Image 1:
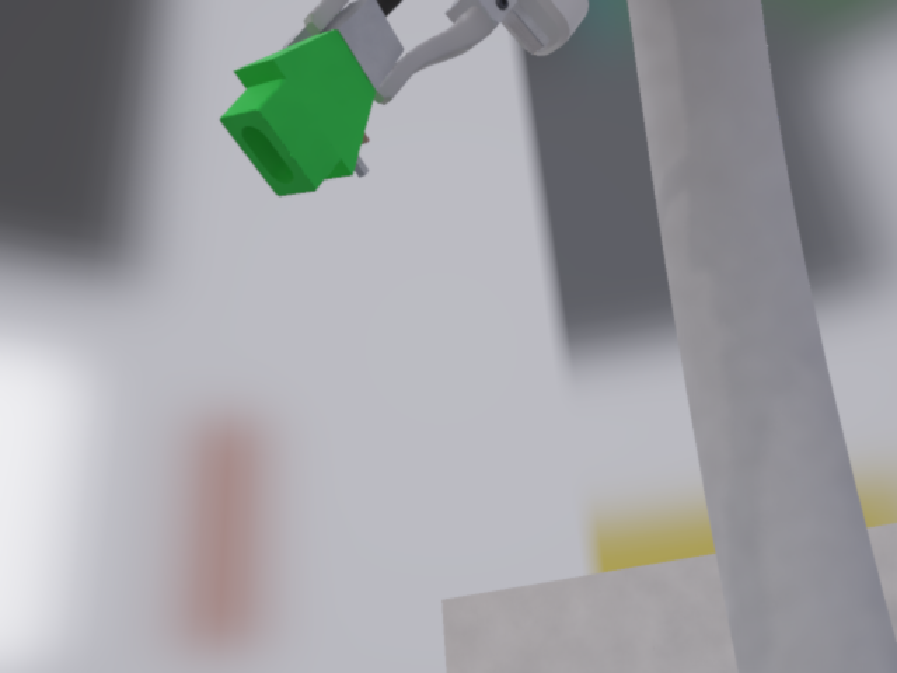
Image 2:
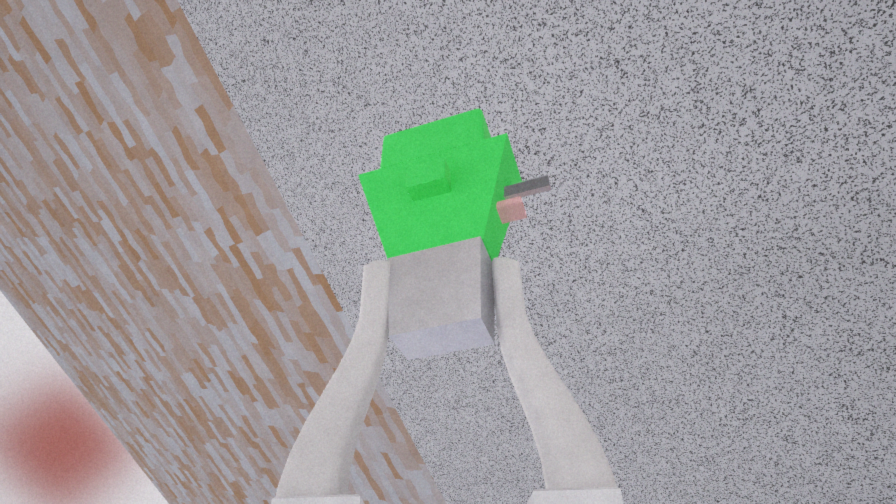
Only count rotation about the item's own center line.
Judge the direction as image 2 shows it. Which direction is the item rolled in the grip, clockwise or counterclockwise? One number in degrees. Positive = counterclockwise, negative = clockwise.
18
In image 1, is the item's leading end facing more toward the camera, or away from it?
toward
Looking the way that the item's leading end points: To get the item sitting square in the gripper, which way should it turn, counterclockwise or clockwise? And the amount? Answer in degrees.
18 deg clockwise
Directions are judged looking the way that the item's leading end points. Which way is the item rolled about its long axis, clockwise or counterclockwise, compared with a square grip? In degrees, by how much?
18 deg counterclockwise
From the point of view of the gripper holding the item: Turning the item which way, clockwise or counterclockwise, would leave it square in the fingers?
clockwise
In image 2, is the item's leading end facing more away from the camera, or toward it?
away
